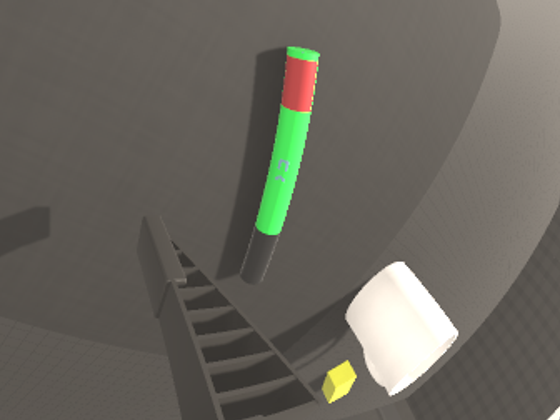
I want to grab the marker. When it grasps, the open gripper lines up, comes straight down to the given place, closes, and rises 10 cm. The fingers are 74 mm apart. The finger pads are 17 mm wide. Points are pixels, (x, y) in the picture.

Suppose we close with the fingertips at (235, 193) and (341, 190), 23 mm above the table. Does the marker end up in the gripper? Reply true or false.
false
